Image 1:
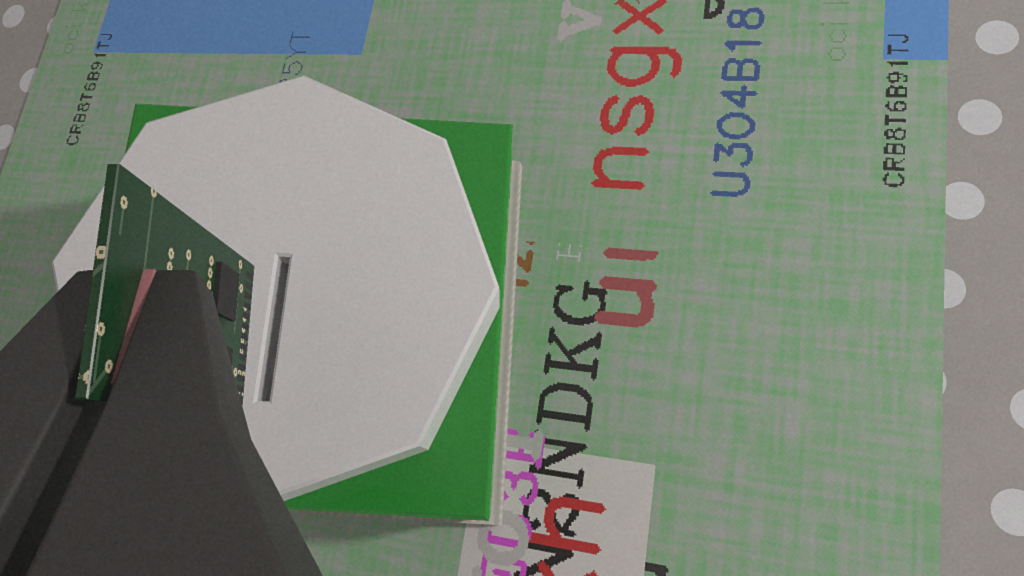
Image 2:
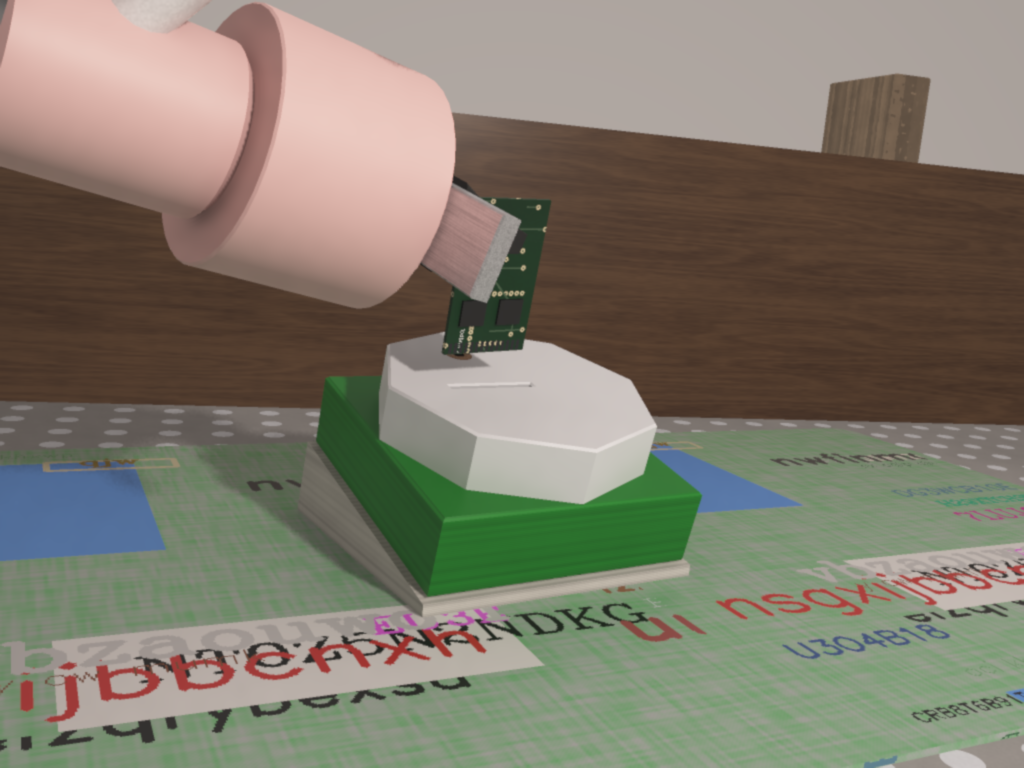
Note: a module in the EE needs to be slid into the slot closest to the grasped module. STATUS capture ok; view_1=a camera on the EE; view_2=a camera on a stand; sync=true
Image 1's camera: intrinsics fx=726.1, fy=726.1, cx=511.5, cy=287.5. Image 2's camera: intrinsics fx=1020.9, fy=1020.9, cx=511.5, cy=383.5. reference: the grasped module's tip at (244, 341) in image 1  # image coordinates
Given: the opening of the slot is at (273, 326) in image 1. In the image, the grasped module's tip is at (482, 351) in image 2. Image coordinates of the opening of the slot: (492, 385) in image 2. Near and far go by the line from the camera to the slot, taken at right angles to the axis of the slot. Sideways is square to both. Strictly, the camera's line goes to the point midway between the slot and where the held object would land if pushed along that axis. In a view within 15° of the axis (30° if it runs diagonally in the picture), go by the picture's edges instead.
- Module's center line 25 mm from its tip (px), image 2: (495, 279)
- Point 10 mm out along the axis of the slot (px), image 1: (257, 316)
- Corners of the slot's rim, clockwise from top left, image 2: (449, 384), (530, 382), (533, 385), (452, 388)
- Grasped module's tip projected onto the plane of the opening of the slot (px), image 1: (263, 352)
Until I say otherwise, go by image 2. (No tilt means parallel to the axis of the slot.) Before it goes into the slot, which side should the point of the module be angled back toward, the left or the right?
It should be angled back toward the left.
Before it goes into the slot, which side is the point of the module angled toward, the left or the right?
It's angled toward the right.
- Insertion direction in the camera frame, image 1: [-0.01, 0.26, 0.97]
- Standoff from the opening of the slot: 11.8 mm
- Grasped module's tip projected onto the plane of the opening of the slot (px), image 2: (476, 384)
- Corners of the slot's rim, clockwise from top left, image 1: (277, 255), (289, 256), (268, 401), (256, 400)
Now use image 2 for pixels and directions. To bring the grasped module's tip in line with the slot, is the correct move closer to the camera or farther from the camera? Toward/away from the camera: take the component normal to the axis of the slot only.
Farther
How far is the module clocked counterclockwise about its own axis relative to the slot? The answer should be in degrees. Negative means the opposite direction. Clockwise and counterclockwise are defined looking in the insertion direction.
3
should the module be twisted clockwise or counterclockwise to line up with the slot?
clockwise
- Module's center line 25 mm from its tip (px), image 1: (189, 317)
